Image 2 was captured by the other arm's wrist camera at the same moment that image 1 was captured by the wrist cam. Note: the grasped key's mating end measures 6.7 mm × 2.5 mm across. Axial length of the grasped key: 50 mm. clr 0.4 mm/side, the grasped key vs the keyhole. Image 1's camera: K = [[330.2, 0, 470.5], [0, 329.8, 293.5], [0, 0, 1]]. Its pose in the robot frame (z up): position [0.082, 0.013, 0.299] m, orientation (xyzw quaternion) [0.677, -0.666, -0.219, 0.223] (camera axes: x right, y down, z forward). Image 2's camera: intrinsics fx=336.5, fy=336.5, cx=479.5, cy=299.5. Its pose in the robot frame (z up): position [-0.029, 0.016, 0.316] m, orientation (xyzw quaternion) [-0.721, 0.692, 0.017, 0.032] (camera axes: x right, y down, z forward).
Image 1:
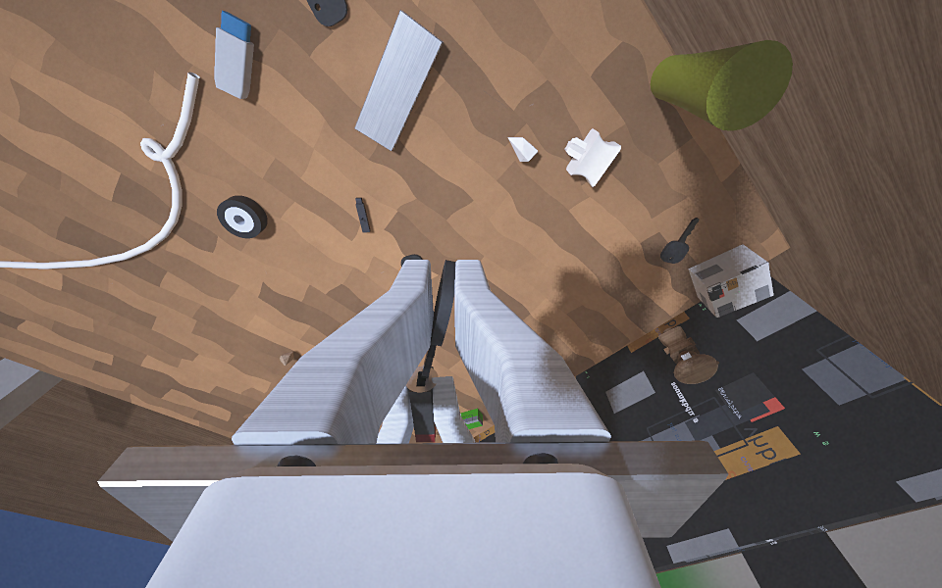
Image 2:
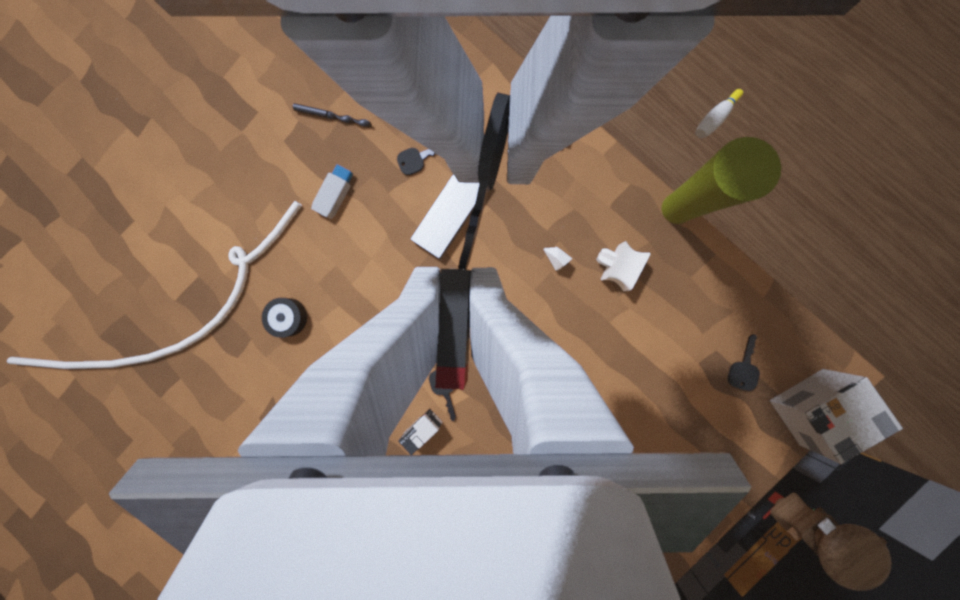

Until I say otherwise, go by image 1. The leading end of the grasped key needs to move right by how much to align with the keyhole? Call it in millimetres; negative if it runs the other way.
-1.3

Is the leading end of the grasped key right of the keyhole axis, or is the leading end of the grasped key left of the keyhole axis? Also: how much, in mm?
1.3 mm right

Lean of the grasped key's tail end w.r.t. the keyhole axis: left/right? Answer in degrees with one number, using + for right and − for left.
12

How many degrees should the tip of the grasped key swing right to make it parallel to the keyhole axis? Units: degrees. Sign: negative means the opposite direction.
12

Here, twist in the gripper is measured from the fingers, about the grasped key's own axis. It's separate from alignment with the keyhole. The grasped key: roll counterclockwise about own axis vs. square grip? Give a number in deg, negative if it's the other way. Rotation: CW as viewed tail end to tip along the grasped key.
-1

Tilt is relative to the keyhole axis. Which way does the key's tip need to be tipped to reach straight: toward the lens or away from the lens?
Toward the lens, by 6°.

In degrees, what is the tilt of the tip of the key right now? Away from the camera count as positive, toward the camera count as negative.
+6°

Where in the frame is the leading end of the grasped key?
[424, 376]

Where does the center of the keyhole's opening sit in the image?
[421, 378]

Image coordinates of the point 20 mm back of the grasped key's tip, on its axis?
[433, 341]

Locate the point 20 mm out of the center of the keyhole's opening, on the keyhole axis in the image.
[417, 340]

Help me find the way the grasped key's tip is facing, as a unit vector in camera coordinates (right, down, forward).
[-0.24, 0.75, 0.61]

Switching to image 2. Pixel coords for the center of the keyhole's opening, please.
[457, 271]

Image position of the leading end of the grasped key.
[462, 269]

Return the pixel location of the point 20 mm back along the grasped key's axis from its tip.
[479, 204]

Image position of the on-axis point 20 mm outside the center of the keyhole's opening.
[460, 205]

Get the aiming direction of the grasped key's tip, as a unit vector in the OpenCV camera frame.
[-0.26, 0.97, 0.04]

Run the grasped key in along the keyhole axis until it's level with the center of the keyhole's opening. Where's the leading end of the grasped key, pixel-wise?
[461, 272]

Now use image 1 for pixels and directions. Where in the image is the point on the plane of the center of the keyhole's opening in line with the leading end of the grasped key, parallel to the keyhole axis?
[424, 377]
